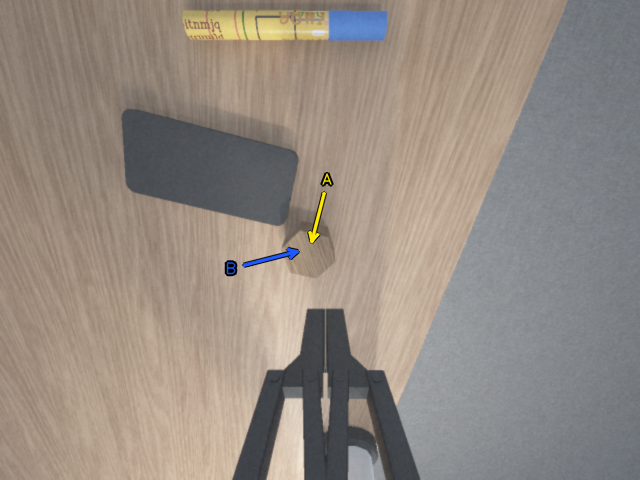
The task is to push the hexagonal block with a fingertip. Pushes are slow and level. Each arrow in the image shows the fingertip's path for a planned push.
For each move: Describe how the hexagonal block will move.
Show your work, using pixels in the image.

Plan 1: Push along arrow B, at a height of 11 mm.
Center of mass: (309, 249)
Path: (244, 265) to (297, 251)
The line of the push goes through the center of mass.
That leaves almost no lever to turn it.
Answer: It slides along with almost no turn.
